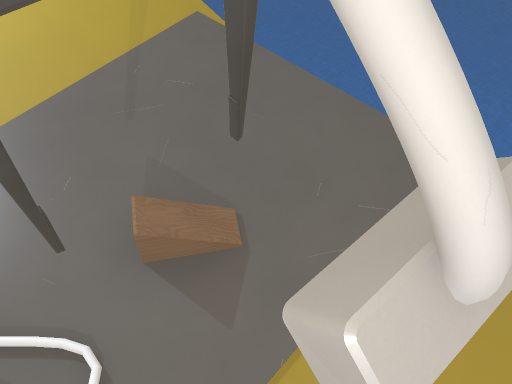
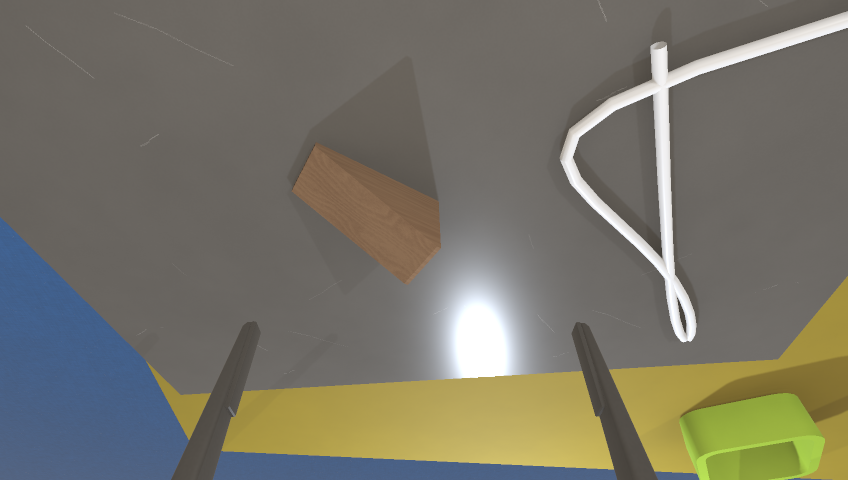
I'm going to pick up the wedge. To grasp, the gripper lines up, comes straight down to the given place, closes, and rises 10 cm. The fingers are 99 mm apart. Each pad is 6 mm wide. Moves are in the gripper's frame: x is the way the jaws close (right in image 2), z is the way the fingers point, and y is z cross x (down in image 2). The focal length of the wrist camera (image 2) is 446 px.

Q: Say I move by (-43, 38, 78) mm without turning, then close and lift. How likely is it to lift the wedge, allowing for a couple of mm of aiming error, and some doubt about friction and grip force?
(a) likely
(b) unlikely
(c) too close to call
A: b

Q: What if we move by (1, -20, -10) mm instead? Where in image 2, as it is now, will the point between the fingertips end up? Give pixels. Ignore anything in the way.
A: (421, 313)

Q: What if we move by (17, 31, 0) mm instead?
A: (463, 377)

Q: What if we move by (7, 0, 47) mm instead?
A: (435, 227)
